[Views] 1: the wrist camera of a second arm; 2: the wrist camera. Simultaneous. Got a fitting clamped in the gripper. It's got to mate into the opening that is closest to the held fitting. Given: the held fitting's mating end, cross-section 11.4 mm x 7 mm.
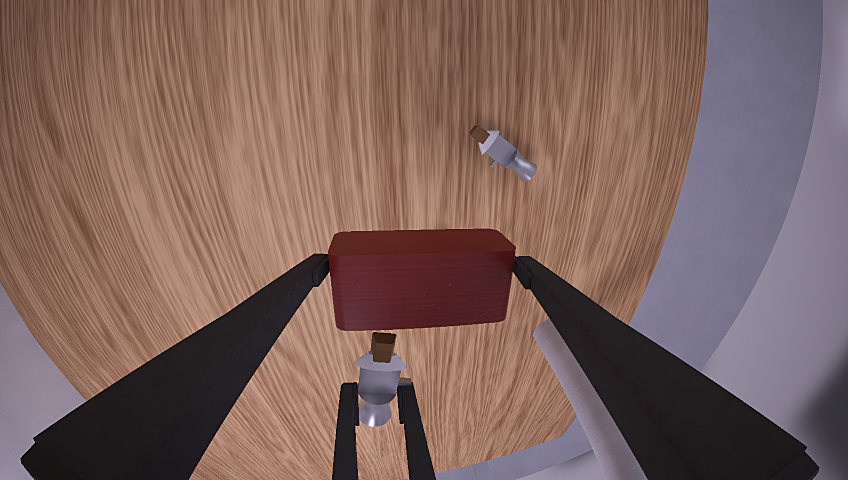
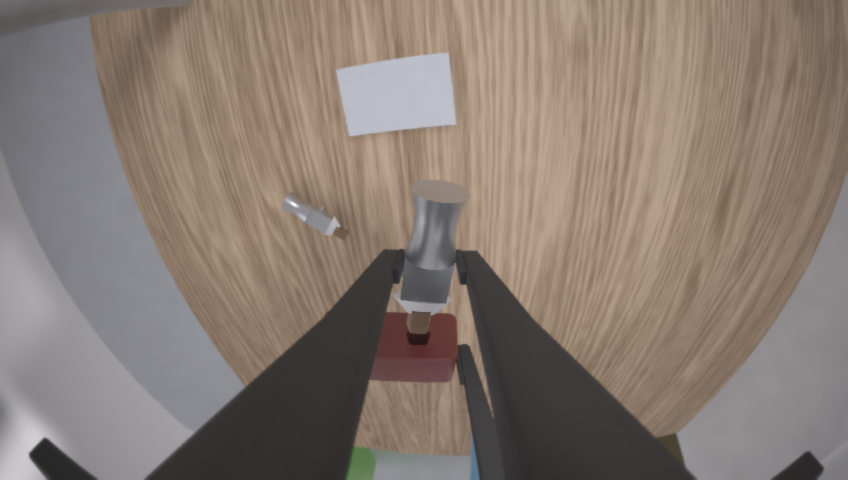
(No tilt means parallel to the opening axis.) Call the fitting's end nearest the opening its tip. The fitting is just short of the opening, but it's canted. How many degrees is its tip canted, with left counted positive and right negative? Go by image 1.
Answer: -7°
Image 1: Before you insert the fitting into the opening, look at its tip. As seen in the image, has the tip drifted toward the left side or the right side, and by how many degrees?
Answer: The right side, 7 degrees
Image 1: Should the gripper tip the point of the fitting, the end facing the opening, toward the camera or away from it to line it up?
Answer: Away from it
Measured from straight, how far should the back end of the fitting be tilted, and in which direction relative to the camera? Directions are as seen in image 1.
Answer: 13°, toward the camera
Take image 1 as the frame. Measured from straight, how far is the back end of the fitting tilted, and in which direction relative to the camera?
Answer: 13°, away from the camera
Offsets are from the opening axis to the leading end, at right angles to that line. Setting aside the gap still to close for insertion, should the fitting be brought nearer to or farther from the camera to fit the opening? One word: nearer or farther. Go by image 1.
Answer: farther
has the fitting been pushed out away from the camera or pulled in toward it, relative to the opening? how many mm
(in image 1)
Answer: pulled in toward the camera, 2 mm
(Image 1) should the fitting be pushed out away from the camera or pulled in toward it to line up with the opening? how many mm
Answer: pushed out away from the camera, 2 mm
